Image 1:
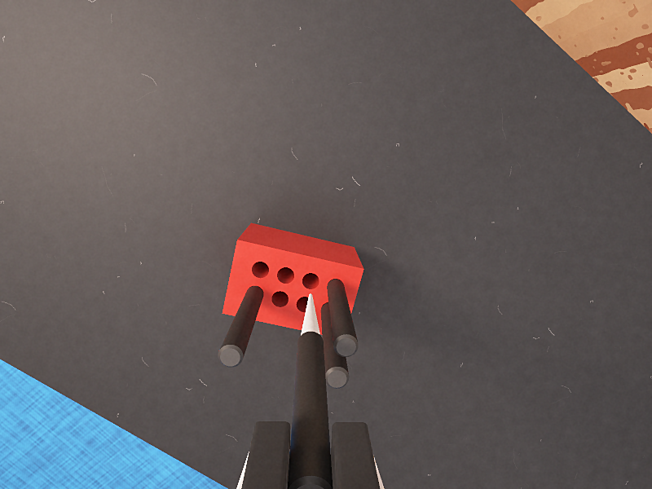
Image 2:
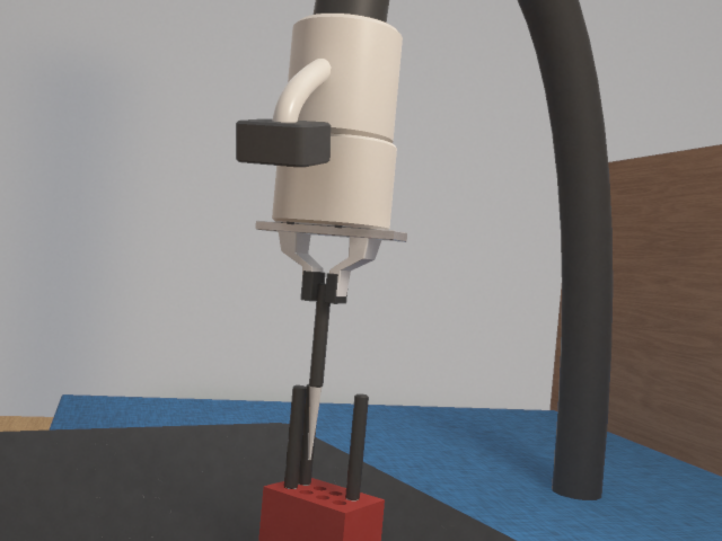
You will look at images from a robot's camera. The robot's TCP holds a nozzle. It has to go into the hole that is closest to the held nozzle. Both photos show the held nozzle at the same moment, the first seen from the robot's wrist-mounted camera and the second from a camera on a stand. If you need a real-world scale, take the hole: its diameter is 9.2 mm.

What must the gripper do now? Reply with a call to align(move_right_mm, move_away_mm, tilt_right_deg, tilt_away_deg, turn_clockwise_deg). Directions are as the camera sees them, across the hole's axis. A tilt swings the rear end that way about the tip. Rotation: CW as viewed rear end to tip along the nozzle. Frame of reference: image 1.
align(0.0, 0.0, 0, 0, 0)
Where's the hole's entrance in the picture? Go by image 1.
[310, 281]
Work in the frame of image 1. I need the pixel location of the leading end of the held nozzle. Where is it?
[310, 295]
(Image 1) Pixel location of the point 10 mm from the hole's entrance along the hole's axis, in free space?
[310, 287]
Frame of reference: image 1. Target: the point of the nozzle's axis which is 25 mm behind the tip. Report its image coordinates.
[310, 316]
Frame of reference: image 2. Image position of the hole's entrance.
[306, 492]
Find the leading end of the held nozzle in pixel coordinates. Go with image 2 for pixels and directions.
[309, 459]
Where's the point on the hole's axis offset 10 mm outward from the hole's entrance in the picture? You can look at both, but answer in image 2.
[307, 477]
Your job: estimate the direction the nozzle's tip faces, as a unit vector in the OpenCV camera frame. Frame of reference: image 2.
[-0.09, 1.00, 0.01]
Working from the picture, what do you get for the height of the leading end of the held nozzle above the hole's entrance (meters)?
0.0215
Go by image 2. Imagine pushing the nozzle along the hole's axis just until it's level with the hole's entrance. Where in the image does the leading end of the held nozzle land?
[306, 492]
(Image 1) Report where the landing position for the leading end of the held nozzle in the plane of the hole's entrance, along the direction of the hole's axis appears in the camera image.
[310, 281]
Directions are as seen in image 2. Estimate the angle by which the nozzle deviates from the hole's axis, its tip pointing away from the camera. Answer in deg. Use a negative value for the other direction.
0
